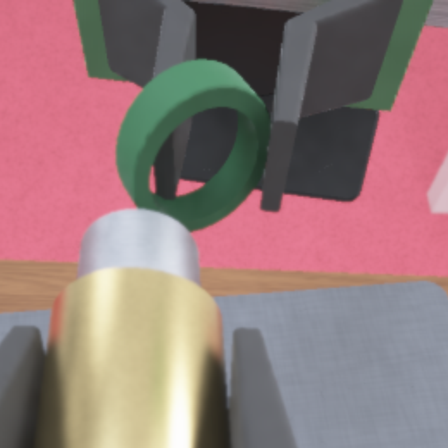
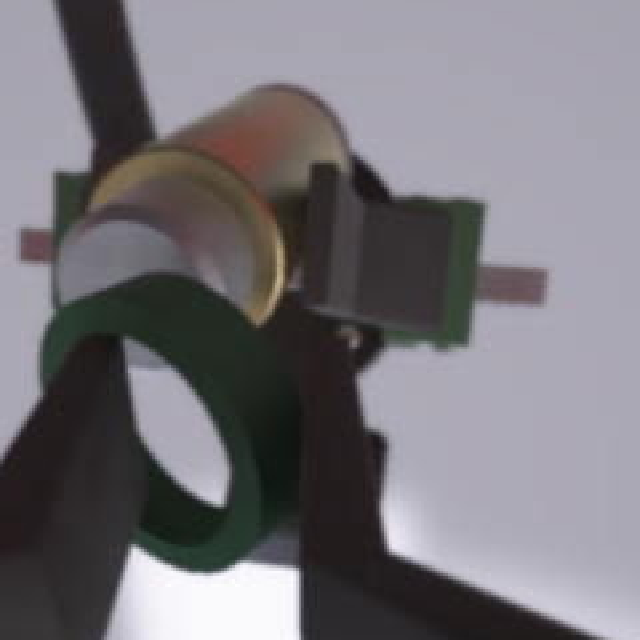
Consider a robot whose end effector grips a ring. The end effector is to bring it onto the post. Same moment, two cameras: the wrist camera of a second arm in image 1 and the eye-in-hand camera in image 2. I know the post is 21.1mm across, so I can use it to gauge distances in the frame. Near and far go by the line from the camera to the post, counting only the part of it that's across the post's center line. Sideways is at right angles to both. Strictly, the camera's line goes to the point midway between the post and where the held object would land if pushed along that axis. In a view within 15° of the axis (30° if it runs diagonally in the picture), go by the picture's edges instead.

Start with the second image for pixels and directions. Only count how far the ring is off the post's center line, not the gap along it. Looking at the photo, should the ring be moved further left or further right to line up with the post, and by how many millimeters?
Further left, 12.8 mm
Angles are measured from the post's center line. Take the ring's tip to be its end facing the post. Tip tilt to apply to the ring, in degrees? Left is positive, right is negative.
+17.9°
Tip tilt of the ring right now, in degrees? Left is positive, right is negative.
-17.9°
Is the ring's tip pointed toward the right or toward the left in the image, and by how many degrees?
Toward the right, 17.9°
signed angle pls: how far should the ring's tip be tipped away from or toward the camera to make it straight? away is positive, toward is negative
+17.3°
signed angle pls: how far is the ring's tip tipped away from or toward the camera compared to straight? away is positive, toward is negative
-17.3°
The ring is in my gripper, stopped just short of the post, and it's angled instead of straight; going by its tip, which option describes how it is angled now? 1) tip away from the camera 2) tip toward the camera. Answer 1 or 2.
2
